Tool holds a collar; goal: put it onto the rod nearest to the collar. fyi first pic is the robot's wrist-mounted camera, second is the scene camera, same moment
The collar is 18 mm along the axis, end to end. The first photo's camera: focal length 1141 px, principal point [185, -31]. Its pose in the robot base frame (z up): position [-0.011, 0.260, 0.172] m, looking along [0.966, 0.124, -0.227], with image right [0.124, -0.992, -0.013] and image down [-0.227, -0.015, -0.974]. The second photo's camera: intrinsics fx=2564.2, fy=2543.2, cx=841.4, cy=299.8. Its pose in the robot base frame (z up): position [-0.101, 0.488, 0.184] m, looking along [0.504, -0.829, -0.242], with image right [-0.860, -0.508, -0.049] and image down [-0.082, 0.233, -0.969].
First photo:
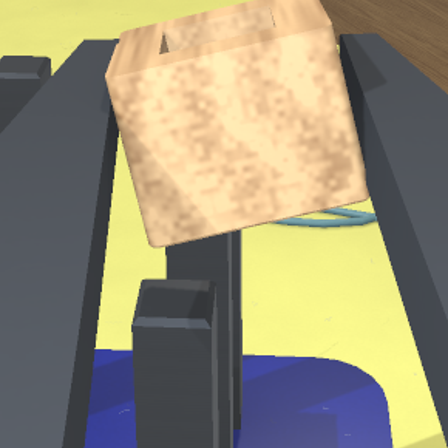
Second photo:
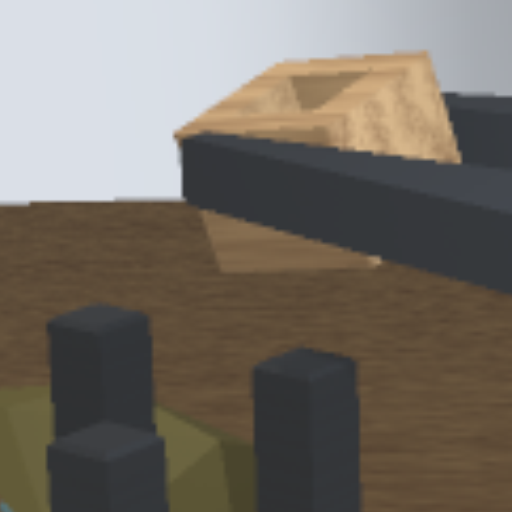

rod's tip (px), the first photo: [174, 298]
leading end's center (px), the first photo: [255, 187]
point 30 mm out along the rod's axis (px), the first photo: [167, 43]
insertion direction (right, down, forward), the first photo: [0.02, 0.95, 0.31]
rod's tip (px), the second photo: [304, 359]
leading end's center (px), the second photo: [347, 229]
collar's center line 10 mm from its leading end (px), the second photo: [322, 152]
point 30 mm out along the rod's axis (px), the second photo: [297, 107]
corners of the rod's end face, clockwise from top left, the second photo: [260, 362], [301, 346], [349, 356], [308, 372]
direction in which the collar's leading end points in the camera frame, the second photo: [0.21, 0.89, 0.40]
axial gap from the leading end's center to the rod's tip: 13.6 mm
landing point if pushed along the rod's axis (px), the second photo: [349, 339]
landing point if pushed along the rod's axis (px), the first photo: [255, 297]
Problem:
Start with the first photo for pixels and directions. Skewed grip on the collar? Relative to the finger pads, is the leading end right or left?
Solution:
right
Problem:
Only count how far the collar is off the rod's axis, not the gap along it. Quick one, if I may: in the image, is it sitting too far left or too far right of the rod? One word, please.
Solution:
right
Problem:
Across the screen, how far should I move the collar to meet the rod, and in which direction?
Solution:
8.9 mm to the left
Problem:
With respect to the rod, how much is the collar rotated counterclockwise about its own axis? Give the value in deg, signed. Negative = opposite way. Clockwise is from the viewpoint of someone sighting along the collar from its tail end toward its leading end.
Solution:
5
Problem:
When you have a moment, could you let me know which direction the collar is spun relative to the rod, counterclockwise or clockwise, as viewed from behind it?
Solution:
Counterclockwise
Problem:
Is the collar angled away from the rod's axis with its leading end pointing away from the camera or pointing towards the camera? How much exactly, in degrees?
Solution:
10° towards
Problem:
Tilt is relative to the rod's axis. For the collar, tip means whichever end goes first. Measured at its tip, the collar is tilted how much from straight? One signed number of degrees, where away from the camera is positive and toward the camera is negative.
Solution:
-10°
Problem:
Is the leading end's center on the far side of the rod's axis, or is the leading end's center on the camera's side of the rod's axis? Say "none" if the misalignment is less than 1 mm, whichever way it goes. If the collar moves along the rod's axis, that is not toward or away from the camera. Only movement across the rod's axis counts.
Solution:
none
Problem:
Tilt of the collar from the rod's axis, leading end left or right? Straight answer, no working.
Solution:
right
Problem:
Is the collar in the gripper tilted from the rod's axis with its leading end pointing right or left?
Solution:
right
